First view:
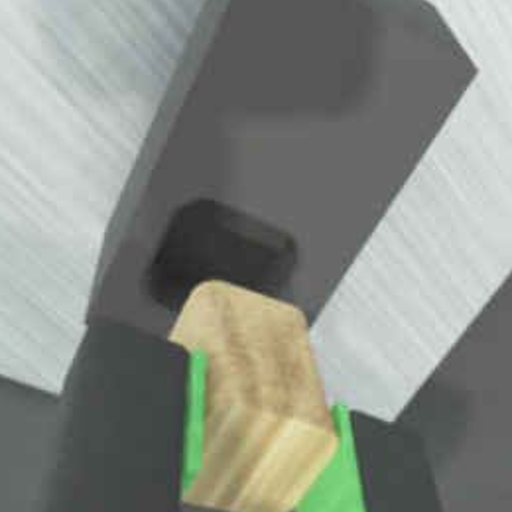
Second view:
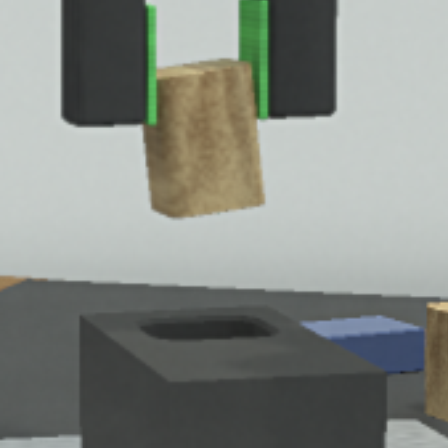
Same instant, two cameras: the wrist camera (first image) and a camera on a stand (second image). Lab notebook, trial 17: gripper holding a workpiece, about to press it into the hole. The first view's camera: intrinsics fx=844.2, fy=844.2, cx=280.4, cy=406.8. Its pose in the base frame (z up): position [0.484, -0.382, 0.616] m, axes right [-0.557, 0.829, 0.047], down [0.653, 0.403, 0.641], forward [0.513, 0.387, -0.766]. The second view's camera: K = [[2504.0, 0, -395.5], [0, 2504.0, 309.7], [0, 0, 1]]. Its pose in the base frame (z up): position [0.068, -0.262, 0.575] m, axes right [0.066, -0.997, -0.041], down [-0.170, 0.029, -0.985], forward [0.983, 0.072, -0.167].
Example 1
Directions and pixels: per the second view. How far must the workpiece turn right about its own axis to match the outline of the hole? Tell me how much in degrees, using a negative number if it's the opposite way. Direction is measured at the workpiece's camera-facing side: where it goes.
-1

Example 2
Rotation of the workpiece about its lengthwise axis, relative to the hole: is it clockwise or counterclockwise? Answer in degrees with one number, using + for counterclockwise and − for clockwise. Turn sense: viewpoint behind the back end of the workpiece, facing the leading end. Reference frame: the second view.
1

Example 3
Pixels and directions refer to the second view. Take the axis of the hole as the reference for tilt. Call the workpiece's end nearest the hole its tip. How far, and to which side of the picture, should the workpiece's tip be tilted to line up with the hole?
6° to the left

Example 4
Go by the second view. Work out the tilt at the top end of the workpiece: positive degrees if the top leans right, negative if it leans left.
-6°

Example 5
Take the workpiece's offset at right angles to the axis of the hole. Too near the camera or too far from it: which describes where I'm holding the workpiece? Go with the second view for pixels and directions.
Too near the camera.

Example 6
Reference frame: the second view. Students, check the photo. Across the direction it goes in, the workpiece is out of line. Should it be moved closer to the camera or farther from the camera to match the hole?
Farther
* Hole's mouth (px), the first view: (221, 273)
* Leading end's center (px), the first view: (232, 340)
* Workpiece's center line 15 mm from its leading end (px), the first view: (242, 406)
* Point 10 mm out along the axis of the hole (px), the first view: (221, 304)
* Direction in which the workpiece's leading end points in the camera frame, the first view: [-0.14, -0.67, 0.73]
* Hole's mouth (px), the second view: (205, 327)
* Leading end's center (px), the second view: (207, 206)
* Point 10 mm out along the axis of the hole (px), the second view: (205, 276)
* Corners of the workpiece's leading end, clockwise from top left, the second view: (147, 208), (240, 193), (270, 204), (173, 220)
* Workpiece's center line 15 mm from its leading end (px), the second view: (199, 128)
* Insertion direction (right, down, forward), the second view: [0.04, 0.99, 0.17]
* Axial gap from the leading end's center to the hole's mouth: 24 mm
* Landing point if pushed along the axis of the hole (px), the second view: (207, 330)
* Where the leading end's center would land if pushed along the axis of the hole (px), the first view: (231, 260)
